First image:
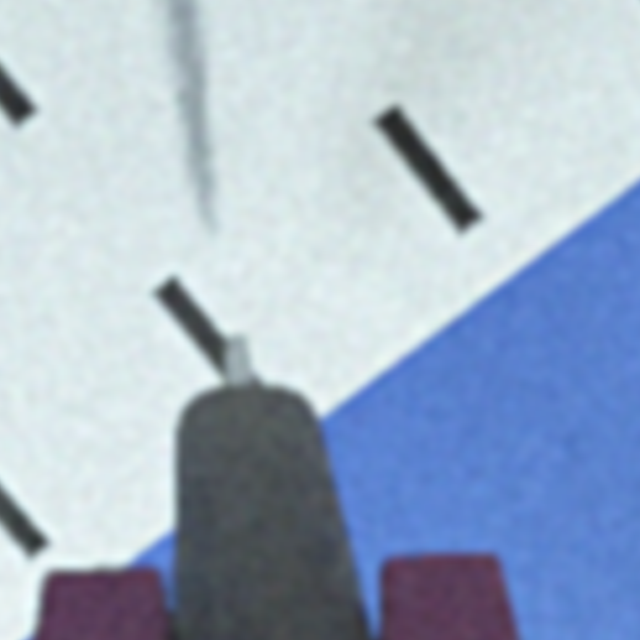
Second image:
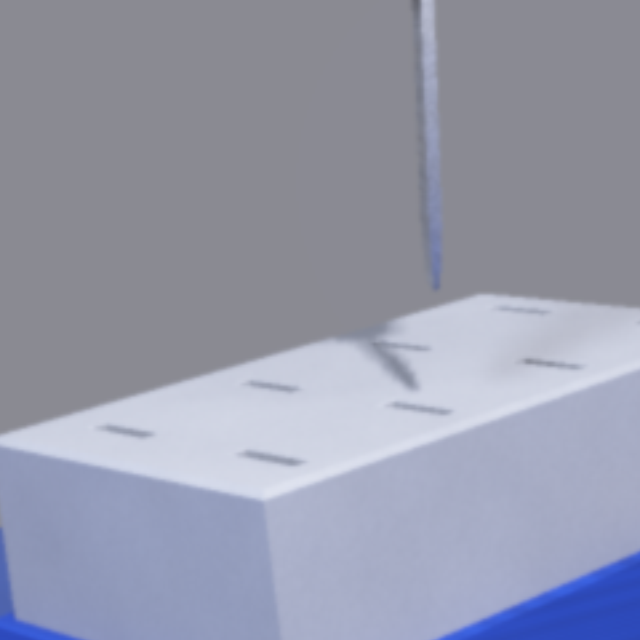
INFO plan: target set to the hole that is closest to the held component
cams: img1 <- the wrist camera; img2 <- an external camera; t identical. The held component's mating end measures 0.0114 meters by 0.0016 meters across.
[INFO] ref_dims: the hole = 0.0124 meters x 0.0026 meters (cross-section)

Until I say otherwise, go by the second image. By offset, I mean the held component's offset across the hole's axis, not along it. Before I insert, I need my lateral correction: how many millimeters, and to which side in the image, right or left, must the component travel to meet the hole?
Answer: 4 mm, left
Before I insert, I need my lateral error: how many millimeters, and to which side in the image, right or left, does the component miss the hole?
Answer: 4 mm, right
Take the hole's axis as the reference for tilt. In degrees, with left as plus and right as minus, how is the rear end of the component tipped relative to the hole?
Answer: -4.4°
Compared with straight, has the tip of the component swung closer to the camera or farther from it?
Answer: closer
